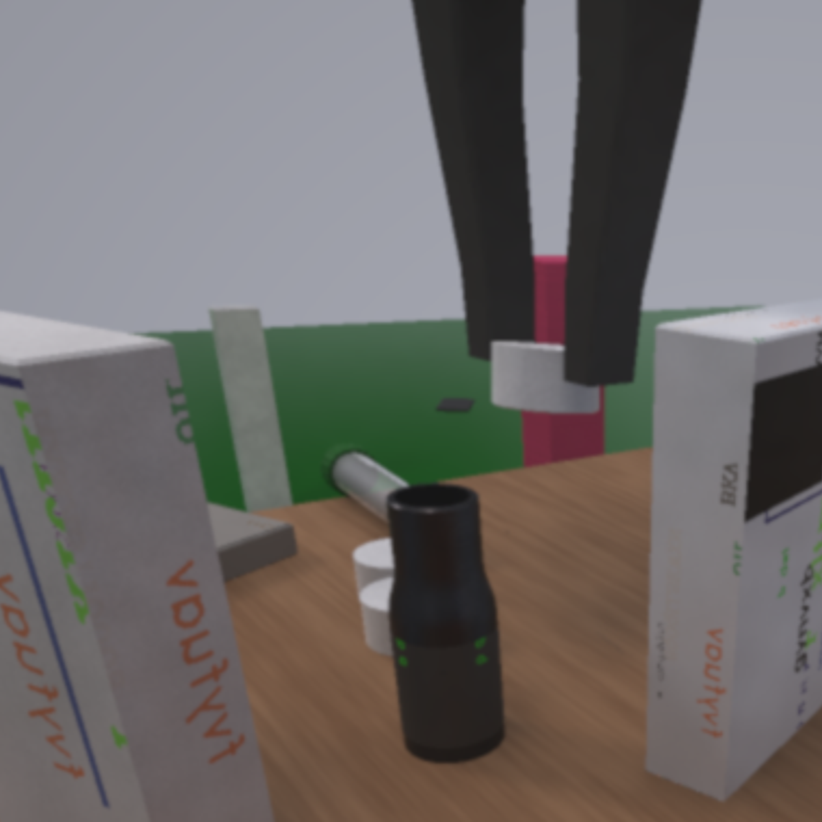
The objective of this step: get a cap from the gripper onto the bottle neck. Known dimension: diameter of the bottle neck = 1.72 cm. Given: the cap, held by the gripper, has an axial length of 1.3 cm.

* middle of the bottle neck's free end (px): x=432, y=495
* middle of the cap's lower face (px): x=546, y=407
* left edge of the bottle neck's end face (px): x=385, y=496
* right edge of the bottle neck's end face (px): x=479, y=495
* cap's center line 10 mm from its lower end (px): x=546, y=360
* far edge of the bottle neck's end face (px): x=434, y=482
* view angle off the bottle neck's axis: 72°
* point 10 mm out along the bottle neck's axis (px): x=428, y=444
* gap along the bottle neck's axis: 9.8 mm
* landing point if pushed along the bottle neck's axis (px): x=547, y=450
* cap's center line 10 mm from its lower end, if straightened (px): x=544, y=360
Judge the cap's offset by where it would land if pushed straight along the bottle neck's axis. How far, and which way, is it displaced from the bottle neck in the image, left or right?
23.7 mm right
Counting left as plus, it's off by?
-23.7 mm
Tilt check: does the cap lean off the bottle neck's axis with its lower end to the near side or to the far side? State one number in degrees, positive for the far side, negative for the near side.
-7
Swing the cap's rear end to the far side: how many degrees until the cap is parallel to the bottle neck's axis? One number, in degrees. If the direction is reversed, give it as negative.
-7
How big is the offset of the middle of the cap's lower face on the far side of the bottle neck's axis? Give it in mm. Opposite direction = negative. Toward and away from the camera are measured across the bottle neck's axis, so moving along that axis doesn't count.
32.1
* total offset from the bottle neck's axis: 39.9 mm
